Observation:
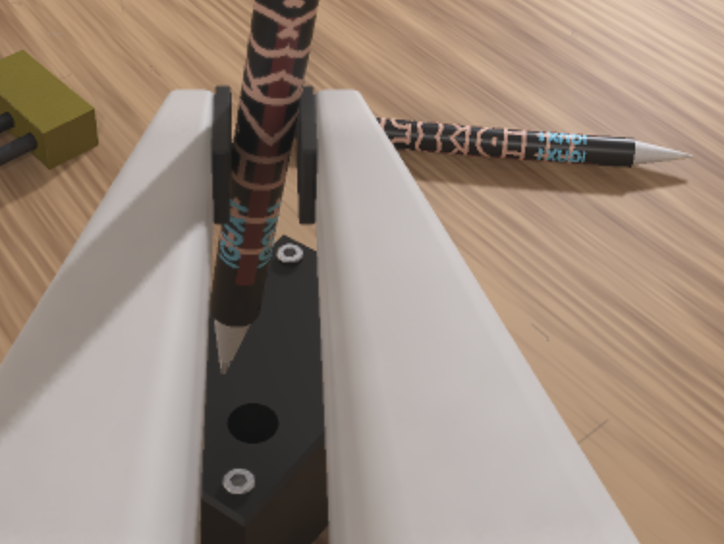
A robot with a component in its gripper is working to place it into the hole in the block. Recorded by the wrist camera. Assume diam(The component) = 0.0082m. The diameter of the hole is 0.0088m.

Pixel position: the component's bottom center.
[223, 371]
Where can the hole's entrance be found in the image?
[252, 423]
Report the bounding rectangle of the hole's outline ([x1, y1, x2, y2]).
[227, 403, 278, 443]
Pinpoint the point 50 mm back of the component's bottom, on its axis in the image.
[260, 159]
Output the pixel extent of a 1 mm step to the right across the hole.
5.9
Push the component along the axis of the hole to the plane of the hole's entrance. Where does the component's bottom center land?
[224, 394]
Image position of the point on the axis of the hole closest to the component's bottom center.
[252, 401]
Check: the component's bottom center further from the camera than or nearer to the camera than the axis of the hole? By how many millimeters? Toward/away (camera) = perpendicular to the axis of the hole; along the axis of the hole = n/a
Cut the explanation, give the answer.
Further, 6.5 mm
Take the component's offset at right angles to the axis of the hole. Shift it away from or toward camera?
Toward
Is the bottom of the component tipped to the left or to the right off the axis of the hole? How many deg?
Left, 7.3 degrees
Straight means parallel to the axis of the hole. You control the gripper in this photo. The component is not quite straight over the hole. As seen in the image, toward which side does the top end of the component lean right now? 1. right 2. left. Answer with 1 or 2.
1
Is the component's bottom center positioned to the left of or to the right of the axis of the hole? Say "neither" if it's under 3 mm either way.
Left
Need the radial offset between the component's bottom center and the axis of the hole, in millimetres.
8.1 mm
